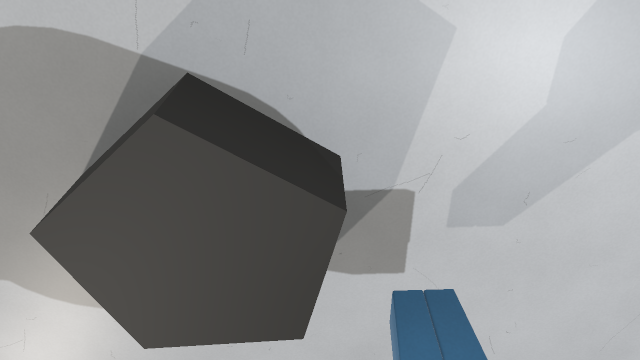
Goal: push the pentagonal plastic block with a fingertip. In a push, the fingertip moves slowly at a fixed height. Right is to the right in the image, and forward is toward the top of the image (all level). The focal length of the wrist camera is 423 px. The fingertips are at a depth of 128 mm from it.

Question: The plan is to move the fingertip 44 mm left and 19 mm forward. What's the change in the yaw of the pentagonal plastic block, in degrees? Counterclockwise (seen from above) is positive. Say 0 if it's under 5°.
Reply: 0

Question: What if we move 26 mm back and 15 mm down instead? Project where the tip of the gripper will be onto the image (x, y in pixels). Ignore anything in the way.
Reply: (402, 324)

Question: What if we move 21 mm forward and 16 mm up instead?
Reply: (446, 298)

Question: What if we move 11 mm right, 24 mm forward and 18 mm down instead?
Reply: (453, 207)
